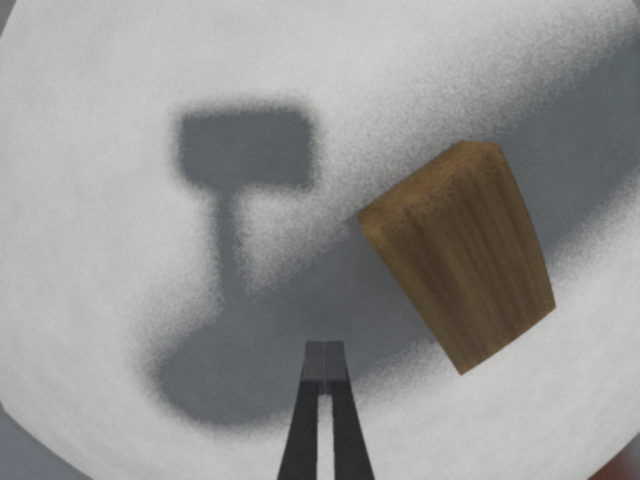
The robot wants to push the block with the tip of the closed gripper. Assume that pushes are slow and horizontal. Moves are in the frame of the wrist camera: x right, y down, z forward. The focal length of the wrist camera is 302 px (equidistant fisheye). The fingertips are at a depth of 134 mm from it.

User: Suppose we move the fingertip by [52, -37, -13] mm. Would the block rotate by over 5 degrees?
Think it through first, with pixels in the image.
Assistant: The push goes from [324, 348] to [445, 271].
In the image, it goes mostly right.
The center of mass is at [468, 264]. Projected to the push's height, it's at [464, 260].
The push's line passes through the center of mass.
Pushing right, through the center of mass, slides it with almost no turn.
Answer: No
